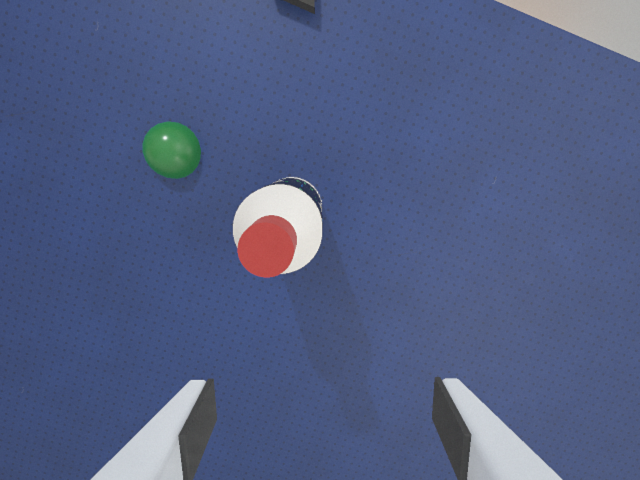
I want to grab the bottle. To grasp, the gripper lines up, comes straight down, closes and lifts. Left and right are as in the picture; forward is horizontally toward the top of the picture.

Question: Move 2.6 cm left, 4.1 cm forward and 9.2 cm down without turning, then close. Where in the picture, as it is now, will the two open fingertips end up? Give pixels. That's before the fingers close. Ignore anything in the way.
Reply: (212, 234) and (345, 233)

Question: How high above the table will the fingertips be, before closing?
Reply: 12.6 cm

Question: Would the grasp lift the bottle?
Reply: Yes.
